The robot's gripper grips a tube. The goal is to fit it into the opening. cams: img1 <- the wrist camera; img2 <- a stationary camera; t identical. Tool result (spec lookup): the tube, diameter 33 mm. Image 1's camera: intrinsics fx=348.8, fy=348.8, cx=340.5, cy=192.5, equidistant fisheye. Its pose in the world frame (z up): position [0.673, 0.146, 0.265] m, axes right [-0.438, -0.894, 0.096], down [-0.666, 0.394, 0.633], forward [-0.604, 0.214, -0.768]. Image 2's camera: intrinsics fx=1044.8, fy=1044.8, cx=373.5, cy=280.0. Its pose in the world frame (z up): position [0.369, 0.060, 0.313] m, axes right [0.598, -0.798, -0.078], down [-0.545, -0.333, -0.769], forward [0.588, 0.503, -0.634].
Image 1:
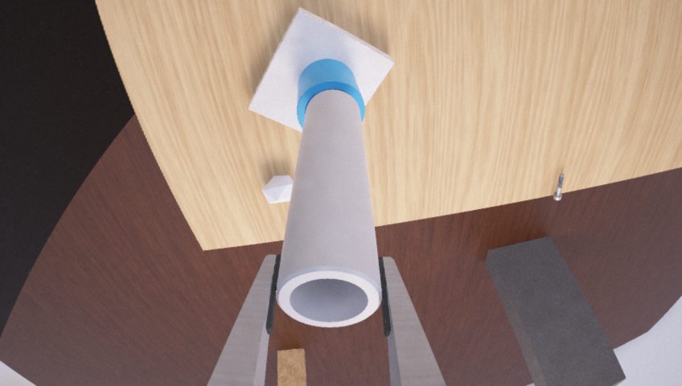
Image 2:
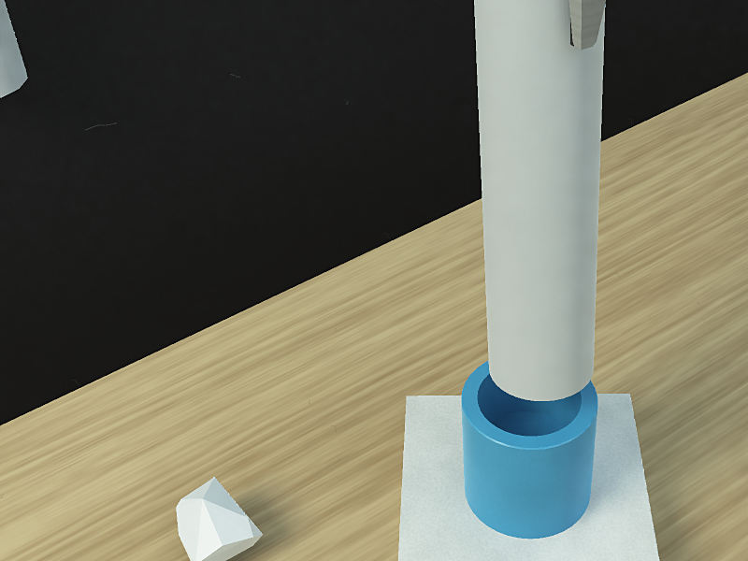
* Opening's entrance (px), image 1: (331,112)
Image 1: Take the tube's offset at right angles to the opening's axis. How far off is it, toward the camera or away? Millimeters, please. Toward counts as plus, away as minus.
+4.0 mm
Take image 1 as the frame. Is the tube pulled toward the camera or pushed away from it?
pulled
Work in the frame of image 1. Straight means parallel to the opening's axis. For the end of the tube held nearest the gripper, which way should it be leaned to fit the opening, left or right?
right
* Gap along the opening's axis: 11.9 mm
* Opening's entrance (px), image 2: (529,397)
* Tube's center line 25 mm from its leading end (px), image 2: (540,303)
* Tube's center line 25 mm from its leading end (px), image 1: (332,134)
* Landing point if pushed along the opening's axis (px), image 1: (331,106)
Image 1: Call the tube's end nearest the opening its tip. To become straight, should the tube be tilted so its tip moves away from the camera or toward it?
It should be tilted so its tip moves toward the camera.
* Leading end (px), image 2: (540,367)
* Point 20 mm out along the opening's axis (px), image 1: (333,127)
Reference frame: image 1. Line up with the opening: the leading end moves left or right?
Left
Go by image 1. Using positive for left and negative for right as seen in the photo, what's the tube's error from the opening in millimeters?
-0.8 mm
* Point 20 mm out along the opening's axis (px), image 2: (530,352)
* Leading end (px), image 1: (332,115)
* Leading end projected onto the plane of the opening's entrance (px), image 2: (540,393)
